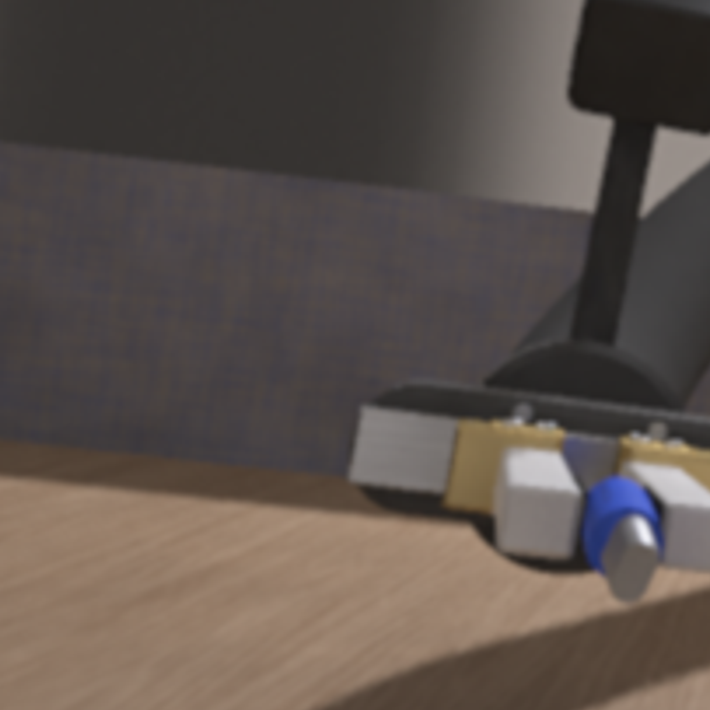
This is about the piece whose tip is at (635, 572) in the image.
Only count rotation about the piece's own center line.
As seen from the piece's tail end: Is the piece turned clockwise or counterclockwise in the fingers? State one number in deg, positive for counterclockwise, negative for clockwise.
15

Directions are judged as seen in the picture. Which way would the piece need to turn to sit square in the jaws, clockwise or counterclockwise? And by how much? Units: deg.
counterclockwise, 15°

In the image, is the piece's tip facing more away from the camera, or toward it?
toward
